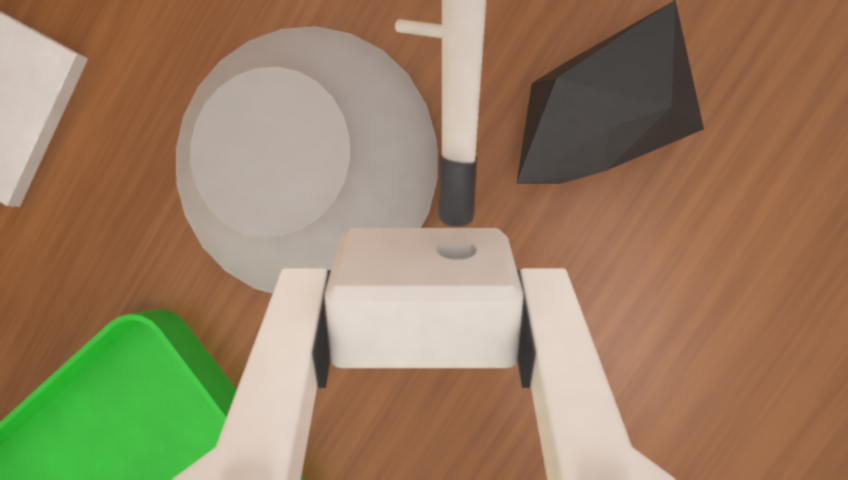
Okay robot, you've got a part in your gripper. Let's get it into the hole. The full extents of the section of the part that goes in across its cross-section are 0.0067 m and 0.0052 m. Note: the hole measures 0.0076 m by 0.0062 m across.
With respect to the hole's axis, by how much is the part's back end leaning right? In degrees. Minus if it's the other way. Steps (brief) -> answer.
Tip at (456, 217)
30 mm back along its center line: (461, 55)
If it were straight, that would be at (460, 51)
The difference has a component of 1.2 px right
At about 6.2 px/mm, that's 1.2 / 6.2 = 0.2 mm
Its back end leans asin(0.2 / 30) = 0° that way
Final answer: 0

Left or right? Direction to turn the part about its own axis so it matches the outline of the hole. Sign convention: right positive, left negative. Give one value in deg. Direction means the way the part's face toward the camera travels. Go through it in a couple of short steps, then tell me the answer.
Across its tip, its midline runs from (440, 213) to (472, 222)
Matched to the hole, that would run from (438, 217) to (473, 217)
So it's rolled about 30° left
Final answer: 30

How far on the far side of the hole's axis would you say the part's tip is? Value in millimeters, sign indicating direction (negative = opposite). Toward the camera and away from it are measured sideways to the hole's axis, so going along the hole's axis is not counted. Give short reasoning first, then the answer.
Tip at (456, 217), hole at (456, 249)
Gap along the axis ≈ 5.6 mm
Pushed straight in, it lands at (455, 244)
Its miss has a component of 5.5 px to the far side
Scale that way ≈ 2.48 px/mm
Offset = 5.5 / 2.48 = 2.2 mm
Final answer: 2.2

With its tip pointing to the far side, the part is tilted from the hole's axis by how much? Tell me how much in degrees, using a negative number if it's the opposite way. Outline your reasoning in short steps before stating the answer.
If it were straight, the part would be seen about 65° from end-on
It's seen about 60° from end-on
Its back end leans 65 - 60 = 5° to the near side, so its tip points to the far side
Final answer: 5
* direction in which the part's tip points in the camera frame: [0.00, 0.84, 0.53]
